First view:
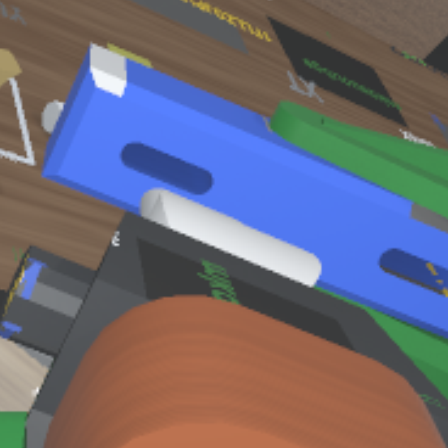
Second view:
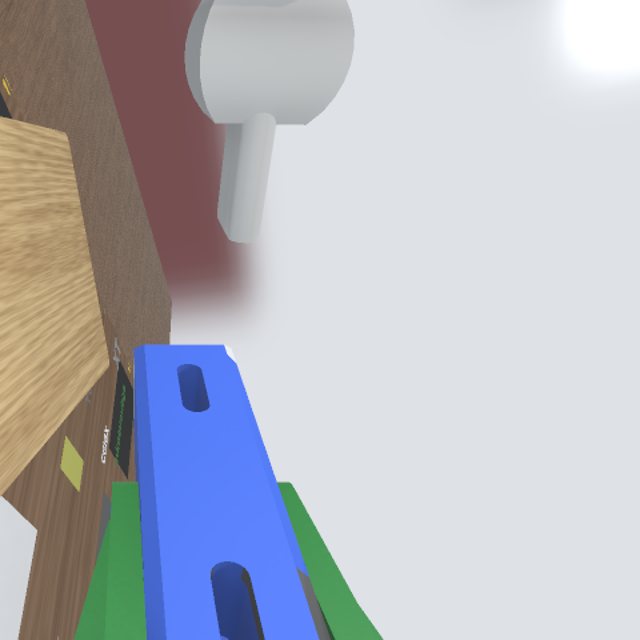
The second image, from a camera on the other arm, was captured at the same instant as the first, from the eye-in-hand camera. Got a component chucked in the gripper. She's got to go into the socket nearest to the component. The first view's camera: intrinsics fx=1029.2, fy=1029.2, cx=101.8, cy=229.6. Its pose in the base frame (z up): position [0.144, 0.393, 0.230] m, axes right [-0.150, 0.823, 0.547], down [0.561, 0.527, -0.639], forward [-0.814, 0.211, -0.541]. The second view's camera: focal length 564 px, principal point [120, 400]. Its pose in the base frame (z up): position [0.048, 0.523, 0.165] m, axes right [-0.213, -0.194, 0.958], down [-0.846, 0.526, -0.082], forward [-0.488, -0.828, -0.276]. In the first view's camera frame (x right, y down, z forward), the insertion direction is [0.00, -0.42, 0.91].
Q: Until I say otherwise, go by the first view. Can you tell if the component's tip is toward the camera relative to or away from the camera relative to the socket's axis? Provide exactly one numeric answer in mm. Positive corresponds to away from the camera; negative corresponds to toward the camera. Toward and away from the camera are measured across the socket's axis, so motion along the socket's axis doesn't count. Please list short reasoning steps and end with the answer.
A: The first view: leading end at [194, 217], socket at [167, 168]
The second view: leading end at [236, 228], socket at [192, 386]
Let g be the gap along the axis, d the offset away from the first view's camera, and s the offset to the right in the first view
s ≈ 2.9 mm
In the first view it looks 7.3 mm out along the axis: 0.37 g + 0.93 d - 0.02 s = 7.3
In the second view it looks 25.1 mm out along the axis: 0.85 g - 0.36 d - 0.39 s = 25.1
Solving: g = 29.3 mm, d = -3.7 mm
Answer: -3.7

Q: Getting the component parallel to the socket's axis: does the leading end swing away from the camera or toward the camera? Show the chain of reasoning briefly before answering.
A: If it were straight, the component would be seen about 25° from end-on
It's seen about 23° from end-on
Its rear end leans 25 - 23 = 2° toward the camera, so its leading end points away from the camera
Answer: Toward

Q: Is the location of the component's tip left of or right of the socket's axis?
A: Right

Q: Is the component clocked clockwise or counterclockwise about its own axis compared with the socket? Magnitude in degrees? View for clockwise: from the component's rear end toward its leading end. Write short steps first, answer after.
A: Across its leading end, its midline runs from [144, 197] to [243, 238]
Matched to the socket, that would run from [144, 197] to [243, 238]
So it's rolled about 0°
Answer: 0°
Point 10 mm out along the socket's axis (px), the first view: [170, 191]
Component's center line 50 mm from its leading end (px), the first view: [229, 421]
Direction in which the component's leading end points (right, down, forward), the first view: [0.02, -0.39, 0.92]
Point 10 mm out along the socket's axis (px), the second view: [196, 338]
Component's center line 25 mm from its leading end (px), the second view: [261, 36]
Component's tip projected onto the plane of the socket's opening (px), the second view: [218, 387]
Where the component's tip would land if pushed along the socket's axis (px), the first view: [180, 145]
